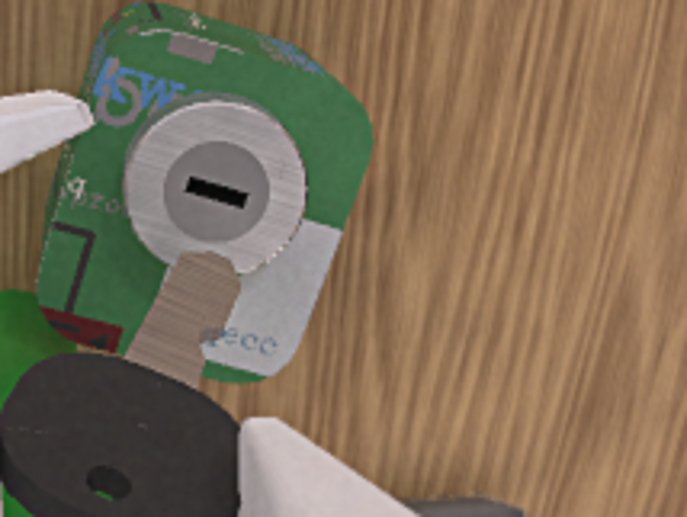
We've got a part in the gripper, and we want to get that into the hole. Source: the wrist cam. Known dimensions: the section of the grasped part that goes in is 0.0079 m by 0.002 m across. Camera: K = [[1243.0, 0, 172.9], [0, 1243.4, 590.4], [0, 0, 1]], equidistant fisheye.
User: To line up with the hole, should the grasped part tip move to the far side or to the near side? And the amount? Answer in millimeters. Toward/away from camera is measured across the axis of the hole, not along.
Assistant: near side, 1.3 mm
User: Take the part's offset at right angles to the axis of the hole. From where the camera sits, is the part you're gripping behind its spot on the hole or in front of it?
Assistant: Behind
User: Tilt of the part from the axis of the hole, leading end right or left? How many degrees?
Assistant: right, 19°
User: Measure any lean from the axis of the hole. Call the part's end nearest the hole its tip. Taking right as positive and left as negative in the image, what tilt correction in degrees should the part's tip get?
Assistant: -19°
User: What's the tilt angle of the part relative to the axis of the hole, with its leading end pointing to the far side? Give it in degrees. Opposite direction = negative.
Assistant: -2
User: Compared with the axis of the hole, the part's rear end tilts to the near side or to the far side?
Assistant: far side
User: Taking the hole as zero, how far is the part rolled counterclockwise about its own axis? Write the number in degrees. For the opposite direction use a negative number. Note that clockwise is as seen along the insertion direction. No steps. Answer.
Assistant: -2
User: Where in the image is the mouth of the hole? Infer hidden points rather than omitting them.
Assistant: (216, 192)
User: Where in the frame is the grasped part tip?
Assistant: (216, 262)
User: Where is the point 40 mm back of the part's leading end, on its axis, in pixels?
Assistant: (120, 460)
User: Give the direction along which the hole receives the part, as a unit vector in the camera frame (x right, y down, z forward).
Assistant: [-0.06, -0.55, 0.83]
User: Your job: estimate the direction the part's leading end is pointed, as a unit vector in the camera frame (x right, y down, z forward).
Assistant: [0.24, -0.64, 0.73]
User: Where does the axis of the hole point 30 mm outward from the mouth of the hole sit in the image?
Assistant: (243, 264)
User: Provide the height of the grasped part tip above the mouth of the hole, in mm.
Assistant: 23.0 mm
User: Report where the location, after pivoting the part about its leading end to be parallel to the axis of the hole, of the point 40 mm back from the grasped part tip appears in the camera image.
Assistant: (262, 411)
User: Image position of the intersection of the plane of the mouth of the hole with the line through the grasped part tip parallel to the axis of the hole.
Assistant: (199, 207)
